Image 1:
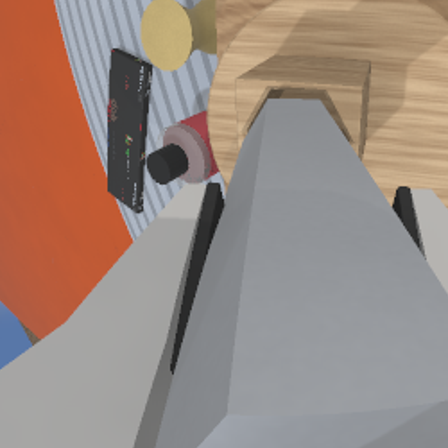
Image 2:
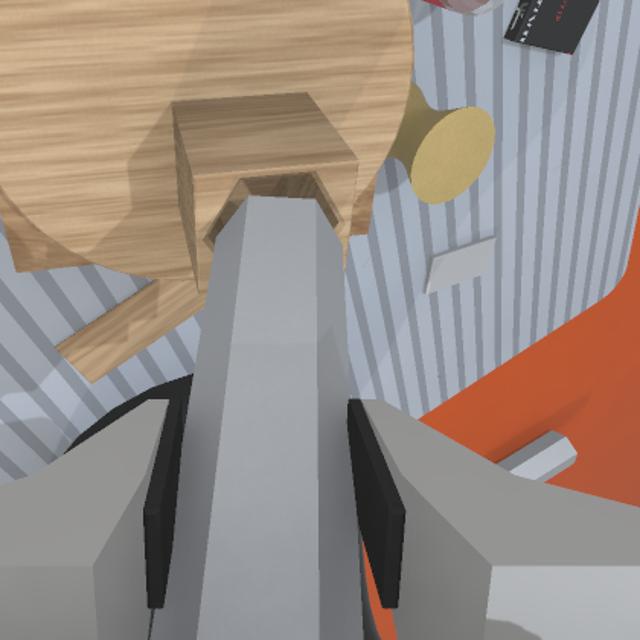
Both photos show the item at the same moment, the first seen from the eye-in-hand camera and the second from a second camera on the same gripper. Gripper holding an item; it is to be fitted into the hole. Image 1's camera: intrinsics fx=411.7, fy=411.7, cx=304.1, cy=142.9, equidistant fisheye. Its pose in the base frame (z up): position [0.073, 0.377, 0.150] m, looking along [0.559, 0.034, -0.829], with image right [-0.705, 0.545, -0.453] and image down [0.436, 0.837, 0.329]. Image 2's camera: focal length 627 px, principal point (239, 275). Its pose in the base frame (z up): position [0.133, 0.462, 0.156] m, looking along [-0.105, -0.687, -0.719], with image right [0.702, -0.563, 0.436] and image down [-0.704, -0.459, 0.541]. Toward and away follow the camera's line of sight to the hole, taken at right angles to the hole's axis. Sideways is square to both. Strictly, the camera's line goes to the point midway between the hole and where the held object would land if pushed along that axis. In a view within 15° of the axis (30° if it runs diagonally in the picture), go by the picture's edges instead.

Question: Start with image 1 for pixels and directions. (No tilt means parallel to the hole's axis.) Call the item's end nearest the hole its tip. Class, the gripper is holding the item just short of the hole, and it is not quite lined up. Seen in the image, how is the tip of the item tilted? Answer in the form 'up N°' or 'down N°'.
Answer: down 7.3°
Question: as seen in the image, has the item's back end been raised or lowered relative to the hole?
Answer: it's been raised.
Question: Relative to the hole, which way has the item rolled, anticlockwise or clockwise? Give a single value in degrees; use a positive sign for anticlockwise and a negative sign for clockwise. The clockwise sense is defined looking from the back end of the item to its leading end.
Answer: 0.0
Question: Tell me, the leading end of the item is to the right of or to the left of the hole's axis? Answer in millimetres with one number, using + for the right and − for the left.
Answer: 0.2
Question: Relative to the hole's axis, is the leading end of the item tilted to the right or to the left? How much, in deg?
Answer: 15.7 degrees left
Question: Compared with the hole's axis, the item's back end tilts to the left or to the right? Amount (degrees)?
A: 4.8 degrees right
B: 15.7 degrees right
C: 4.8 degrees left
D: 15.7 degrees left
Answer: B
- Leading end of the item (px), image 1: (293, 142)
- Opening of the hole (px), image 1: (295, 136)
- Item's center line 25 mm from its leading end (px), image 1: (298, 176)
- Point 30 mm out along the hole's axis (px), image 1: (257, 194)
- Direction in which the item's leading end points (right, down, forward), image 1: [-0.06, -0.25, 0.97]
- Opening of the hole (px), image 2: (275, 231)
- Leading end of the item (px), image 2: (278, 241)
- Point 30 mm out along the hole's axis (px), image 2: (320, 333)
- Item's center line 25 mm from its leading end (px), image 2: (273, 342)
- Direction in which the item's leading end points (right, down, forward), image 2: [0.08, -0.70, 0.71]
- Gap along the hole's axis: 3.4 mm
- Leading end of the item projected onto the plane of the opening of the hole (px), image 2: (274, 231)
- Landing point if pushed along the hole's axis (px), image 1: (296, 137)
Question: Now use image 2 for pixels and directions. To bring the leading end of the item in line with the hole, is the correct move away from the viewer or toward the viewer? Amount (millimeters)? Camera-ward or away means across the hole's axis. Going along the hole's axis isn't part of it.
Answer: 0.1 mm away
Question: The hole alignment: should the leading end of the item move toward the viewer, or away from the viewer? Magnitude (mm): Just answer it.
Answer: 0.1 mm away
